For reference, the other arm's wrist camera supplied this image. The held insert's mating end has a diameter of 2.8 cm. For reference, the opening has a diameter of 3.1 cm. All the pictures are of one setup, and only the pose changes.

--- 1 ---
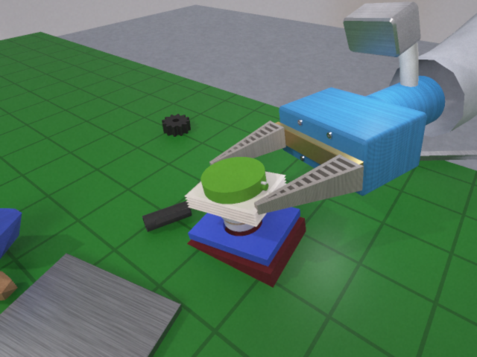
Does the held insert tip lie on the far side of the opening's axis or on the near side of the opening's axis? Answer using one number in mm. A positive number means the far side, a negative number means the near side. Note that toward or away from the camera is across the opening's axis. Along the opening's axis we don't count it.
0.0
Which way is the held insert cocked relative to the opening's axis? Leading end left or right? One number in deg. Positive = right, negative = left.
0.0
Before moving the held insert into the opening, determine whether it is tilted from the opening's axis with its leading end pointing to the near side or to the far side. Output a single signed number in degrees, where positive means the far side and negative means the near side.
0.0
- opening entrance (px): (242, 222)
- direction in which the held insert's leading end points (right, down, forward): [0.16, 0.83, 0.54]

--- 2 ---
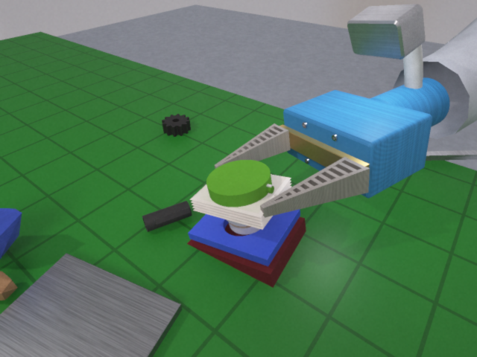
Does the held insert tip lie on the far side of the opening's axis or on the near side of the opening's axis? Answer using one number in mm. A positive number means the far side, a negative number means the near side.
-2.1
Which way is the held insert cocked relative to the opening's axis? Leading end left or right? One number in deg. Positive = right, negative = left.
0.4
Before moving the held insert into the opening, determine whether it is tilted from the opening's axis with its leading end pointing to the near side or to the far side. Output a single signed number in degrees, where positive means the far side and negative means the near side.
-0.7
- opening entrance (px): (242, 222)
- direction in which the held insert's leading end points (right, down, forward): [0.17, 0.83, 0.53]

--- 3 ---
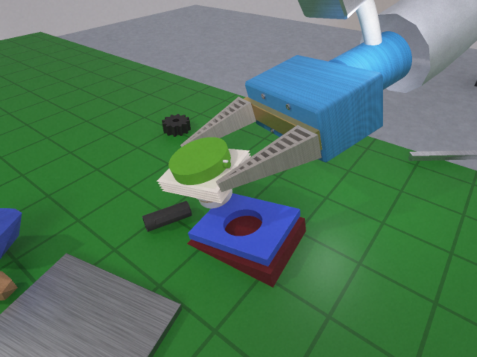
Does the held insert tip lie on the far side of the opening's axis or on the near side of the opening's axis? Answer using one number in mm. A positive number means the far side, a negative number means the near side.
23.4
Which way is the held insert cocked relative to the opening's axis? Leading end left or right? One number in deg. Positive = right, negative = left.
7.7
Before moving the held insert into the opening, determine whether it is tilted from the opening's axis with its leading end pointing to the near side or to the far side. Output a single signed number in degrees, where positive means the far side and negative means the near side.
4.1
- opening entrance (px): (242, 222)
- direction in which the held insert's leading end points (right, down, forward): [0.28, 0.75, 0.60]

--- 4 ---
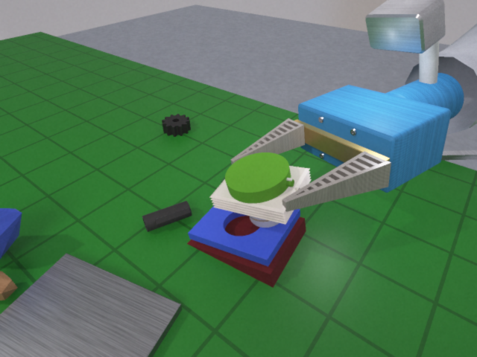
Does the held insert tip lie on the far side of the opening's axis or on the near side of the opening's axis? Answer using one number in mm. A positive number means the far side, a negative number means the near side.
0.6
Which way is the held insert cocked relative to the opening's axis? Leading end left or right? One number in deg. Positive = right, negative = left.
4.5
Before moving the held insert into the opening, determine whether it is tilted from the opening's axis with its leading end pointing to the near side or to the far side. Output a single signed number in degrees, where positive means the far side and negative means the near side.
3.4
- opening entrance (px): (242, 222)
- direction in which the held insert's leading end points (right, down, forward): [0.24, 0.78, 0.58]

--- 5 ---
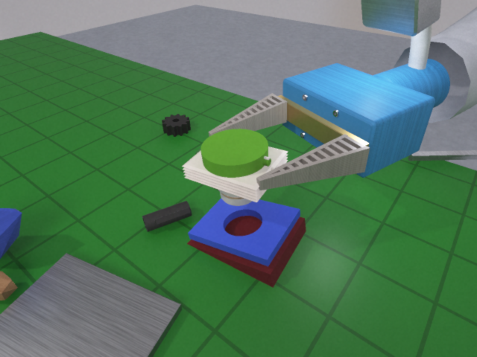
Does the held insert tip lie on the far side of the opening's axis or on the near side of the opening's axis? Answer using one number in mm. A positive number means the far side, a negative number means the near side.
6.1
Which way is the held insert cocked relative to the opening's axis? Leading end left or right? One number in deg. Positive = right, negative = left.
-4.4
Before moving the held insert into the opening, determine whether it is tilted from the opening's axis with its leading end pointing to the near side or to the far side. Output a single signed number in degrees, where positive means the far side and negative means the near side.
5.6
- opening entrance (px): (242, 222)
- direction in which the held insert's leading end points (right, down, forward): [0.07, 0.78, 0.62]

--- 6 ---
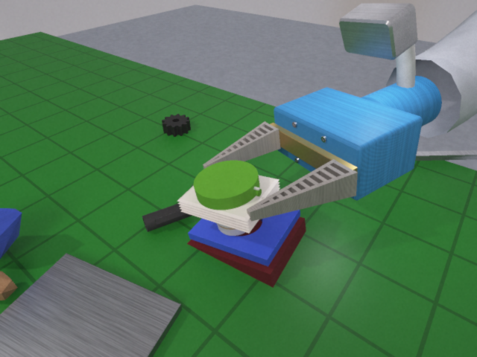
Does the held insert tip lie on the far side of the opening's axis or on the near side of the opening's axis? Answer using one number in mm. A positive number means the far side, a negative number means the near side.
-1.9
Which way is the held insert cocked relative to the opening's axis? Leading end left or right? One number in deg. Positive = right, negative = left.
0.0
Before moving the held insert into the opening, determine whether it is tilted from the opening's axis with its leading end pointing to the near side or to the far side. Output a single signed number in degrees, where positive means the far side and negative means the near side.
1.7
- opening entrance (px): (242, 222)
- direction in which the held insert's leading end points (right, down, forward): [0.16, 0.81, 0.57]

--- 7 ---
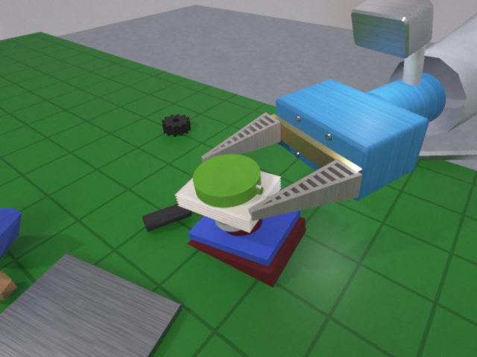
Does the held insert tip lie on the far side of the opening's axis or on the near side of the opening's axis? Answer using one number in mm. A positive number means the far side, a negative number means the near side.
-3.4
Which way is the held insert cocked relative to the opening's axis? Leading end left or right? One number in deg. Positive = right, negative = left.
-2.6
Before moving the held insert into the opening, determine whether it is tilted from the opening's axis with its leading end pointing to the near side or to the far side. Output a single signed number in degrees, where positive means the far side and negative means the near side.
6.3
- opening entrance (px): (242, 222)
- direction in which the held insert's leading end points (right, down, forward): [0.10, 0.77, 0.63]
